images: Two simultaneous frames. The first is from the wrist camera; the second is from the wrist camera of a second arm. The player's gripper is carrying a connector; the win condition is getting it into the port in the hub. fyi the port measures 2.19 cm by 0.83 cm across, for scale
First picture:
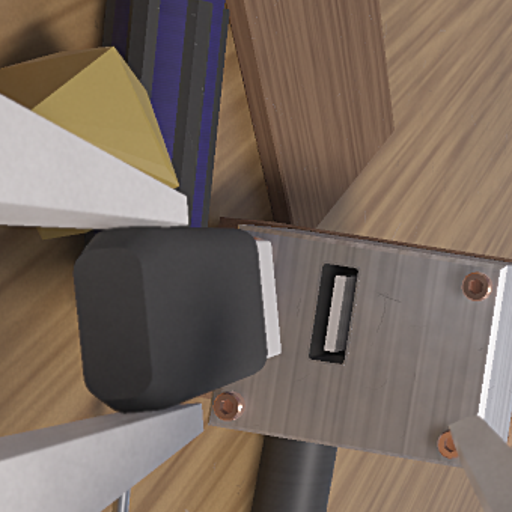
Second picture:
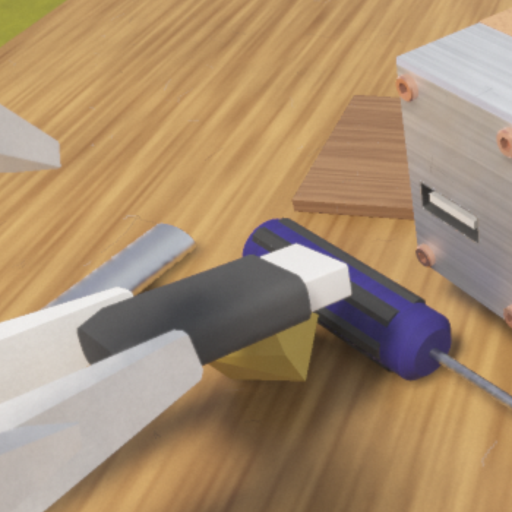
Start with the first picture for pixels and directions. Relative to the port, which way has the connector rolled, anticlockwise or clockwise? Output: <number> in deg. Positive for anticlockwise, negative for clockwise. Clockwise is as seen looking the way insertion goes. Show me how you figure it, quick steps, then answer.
Across its tip, its midline runs from (249, 241) to (260, 355)
Matched to the port, that would run from (263, 242) to (246, 355)
So it's rolled about 14° anticlockwise
So: 14
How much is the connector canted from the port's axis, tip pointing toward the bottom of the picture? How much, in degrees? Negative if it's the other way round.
-3
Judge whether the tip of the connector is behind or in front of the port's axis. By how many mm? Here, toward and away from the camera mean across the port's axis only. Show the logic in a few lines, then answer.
The first picture: tip at (254, 298), port at (333, 313)
The second picture: tip at (323, 268), port at (449, 212)
Let g be the gap along the axis, d the offset away from the first picture's camera, and s the offset downward in the first picture
s ≈ -4.3 mm
In the first picture it looks 13.4 mm out along the axis: 0.41 g + 0.91 d + 0.02 s = 13.4
In the second picture it looks 32.1 mm out along the axis: 0.87 g + 0.24 d - 0.43 s = 32.1
Solving: g = 35.0 mm, d = -1.0 mm
So: in front, 1.0 mm
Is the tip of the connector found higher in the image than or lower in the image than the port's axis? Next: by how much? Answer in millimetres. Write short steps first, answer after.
Tip at (254, 298), port at (333, 313)
Gap along the axis ≈ 35.1 mm
Pushed straight in, it lands at (336, 294)
Its miss has a component of 19.3 px toward the top of the picture
Scale that way ≈ 4.45 px/mm
Offset = 19.3 / 4.45 = 4.3 mm
So: higher, 4.3 mm
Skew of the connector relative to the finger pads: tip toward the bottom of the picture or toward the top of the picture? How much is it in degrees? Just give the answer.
up, 2 degrees
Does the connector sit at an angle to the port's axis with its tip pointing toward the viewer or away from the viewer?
away
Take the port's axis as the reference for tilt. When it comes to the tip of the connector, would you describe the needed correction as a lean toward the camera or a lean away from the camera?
Toward
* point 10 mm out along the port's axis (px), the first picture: (313, 315)
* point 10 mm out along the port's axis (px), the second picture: (418, 229)
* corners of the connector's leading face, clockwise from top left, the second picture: (296, 242), (347, 264), (352, 295), (301, 272)
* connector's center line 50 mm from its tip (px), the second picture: (109, 353)
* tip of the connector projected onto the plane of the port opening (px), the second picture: (437, 205)
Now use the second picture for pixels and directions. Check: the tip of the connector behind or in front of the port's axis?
behind
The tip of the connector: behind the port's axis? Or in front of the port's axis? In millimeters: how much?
behind, 3.3 mm
